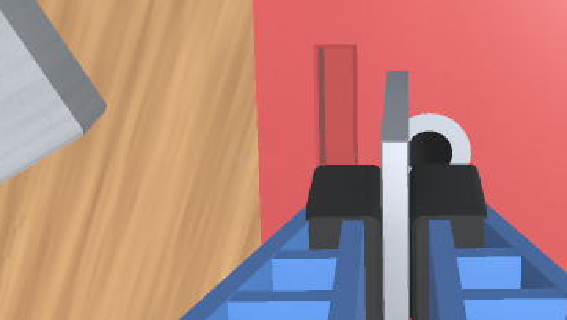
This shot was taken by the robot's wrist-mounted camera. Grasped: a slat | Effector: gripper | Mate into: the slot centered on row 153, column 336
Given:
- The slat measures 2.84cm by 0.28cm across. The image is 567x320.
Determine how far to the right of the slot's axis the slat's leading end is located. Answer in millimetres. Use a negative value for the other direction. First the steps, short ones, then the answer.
Leading end at (398, 175), slot at (336, 153)
Gap along the axis ≈ 11.4 mm
Pushed straight in, it lands at (398, 150)
Its miss has a component of 61.4 px to the right
Scale that way ≈ 7.02 px/mm
Offset = 61.4 / 7.02 = 8.7 mm
Final answer: 8.7

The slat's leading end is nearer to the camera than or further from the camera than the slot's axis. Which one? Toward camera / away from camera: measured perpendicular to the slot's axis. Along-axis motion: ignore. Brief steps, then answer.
Leading end at (398, 175), slot at (336, 153)
Gap along the axis ≈ 11.4 mm
Pushed straight in, it lands at (398, 150)
Its miss has a component of 7.4 px nearer to the camera
Scale that way ≈ 6.7 px/mm
Offset = 7.4 / 6.7 = 1.1 mm
Final answer: Nearer

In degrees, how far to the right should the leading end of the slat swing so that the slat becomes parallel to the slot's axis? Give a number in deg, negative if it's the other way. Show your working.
Leading end at (398, 175)
30 mm back along its center line: (396, 251)
If it were straight, that would be at (400, 260)
The difference has a component of 4.4 px to the left
At about 9.24 px/mm, that's 4.4 / 9.24 = 0.5 mm
Its rear end leans asin(0.5 / 30) = 1° that way, so its leading end points to the right
Final answer: -1

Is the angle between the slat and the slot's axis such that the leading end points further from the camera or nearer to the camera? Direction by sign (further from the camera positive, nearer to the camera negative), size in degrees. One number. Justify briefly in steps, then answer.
If it were straight, the slat would be seen about 18° from end-on
It's seen about 16° from end-on
Its rear end leans 18 - 16 = 2° nearer to the camera, so its leading end points further from the camera
Final answer: 2

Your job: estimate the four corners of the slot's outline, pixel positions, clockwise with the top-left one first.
(317, 48), (352, 48), (354, 252), (321, 252)

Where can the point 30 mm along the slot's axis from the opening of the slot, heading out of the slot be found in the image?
(324, 227)

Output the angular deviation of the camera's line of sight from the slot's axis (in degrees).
17

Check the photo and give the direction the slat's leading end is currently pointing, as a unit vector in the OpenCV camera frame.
[0.01, -0.25, 0.97]

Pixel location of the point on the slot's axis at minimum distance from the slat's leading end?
(332, 178)
